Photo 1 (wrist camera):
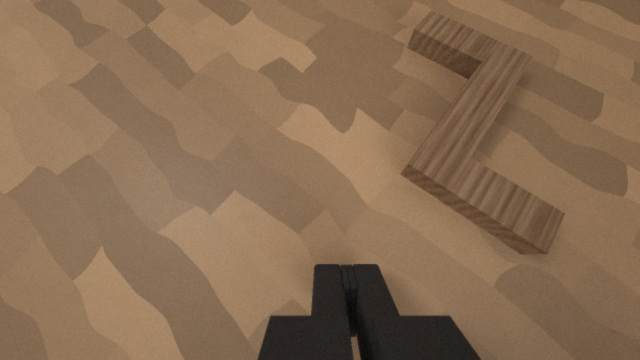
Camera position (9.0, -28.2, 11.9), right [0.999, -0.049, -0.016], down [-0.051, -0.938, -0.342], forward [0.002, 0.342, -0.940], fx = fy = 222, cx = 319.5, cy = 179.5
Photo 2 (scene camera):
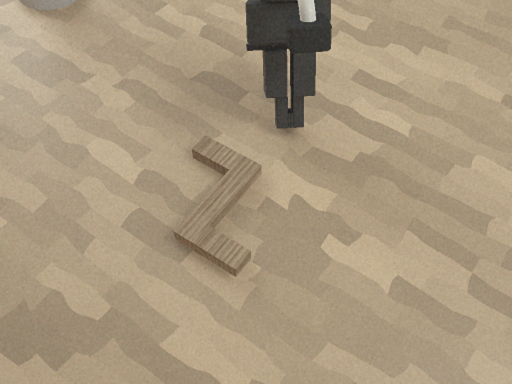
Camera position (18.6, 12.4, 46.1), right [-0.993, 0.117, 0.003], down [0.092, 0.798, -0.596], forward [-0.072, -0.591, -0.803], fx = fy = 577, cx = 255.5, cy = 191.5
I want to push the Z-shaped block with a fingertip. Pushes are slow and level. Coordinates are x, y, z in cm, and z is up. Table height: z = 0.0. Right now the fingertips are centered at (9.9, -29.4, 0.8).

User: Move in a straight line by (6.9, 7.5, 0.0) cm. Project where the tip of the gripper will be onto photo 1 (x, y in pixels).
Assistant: (455, 134)

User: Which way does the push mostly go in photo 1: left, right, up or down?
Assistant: up

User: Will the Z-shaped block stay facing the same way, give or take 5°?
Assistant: Yes.

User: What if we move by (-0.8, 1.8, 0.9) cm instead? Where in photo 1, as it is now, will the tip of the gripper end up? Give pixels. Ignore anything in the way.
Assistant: (326, 245)
